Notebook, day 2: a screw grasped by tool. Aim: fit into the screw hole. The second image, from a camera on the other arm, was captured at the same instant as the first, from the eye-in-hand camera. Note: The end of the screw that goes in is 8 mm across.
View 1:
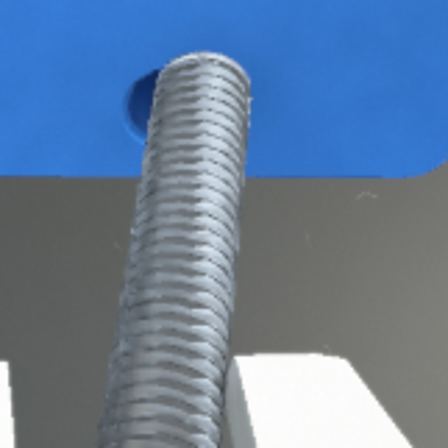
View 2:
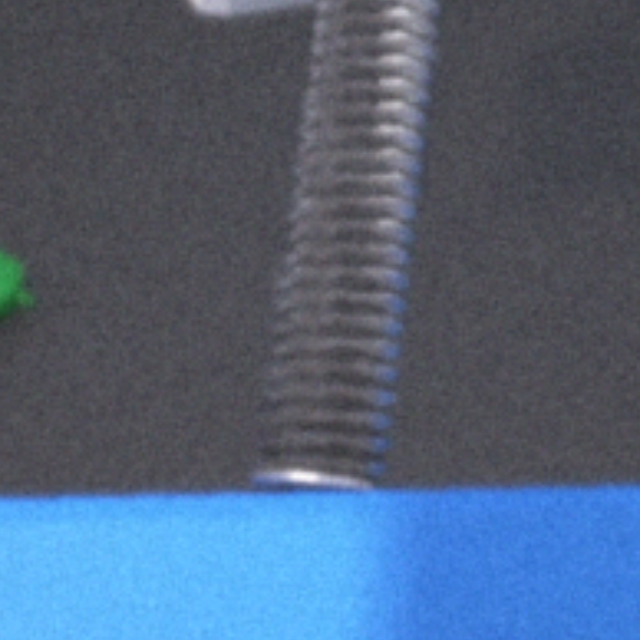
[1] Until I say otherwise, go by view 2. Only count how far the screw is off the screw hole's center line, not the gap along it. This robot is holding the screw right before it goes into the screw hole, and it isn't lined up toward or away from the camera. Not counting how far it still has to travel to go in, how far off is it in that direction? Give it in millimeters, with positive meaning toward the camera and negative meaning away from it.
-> +3.5 mm
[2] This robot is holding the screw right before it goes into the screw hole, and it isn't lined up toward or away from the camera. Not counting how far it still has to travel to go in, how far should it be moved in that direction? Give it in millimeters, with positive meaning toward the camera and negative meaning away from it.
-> -3.5 mm
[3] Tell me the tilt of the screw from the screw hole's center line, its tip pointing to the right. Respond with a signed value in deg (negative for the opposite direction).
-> -9
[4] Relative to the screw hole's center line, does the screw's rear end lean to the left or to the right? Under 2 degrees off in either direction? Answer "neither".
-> right
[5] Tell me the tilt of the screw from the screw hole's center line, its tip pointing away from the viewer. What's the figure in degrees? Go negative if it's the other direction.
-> -3
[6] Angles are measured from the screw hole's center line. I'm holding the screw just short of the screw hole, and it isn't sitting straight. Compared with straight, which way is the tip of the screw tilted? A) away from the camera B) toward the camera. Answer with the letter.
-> B
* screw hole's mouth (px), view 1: (178, 109)
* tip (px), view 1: (203, 86)
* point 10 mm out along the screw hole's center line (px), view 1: (187, 189)
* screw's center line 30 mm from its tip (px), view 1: (167, 375)
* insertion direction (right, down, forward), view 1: [0.08, -0.71, 0.70]
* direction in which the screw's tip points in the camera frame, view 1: [0.24, -0.72, 0.65]
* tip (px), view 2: (315, 492)
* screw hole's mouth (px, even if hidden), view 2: (336, 511)
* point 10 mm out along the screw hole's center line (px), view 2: (331, 346)
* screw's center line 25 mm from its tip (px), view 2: (368, 80)
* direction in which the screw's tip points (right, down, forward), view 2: [-0.14, 0.98, -0.10]
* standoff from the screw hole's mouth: 0.9 mm
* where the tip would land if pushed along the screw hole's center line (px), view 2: (316, 508)
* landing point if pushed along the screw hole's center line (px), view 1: (202, 79)
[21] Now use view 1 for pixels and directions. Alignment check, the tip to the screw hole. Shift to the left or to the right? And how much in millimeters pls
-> left, 2.3 mm
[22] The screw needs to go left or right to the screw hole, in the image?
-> Left
